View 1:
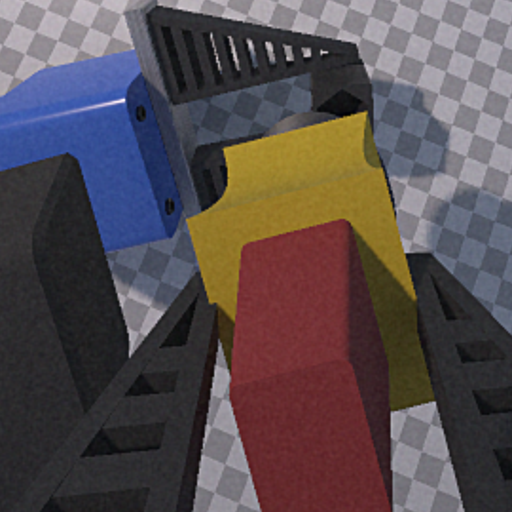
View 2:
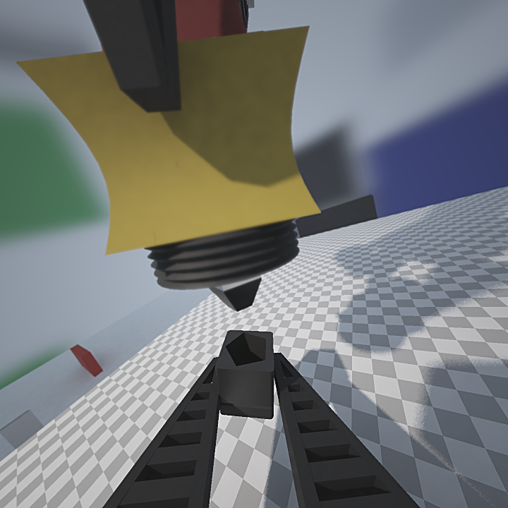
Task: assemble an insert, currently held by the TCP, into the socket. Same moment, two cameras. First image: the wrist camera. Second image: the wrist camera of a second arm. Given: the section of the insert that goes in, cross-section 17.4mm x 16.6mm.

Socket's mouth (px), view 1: (343, 114)
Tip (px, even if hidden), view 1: (318, 162)
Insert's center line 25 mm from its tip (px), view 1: (317, 215)
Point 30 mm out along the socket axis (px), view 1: (354, 170)
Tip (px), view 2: (240, 303)
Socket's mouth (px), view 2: (247, 347)
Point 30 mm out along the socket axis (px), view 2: (244, 279)
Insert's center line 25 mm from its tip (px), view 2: (222, 225)
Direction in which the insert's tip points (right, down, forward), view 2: [0.18, 0.94, 0.29]
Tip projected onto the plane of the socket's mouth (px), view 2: (244, 368)
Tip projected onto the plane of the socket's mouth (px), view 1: (315, 116)

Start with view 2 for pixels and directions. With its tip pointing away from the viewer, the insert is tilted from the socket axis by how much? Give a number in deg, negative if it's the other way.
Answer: 2

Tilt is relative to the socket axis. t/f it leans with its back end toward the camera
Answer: true

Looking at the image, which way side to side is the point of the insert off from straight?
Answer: Right

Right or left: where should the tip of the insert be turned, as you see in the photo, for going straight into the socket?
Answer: left

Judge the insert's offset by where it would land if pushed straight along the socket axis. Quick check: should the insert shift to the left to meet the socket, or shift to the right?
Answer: It should shift to the right.

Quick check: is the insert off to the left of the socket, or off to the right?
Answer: It's off to the left.

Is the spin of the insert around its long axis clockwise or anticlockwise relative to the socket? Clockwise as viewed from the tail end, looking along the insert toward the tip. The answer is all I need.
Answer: Anticlockwise

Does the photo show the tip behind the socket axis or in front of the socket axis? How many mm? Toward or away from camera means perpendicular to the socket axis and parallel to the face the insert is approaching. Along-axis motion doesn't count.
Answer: 9.2 mm in front

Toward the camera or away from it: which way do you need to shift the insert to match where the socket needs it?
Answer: Away
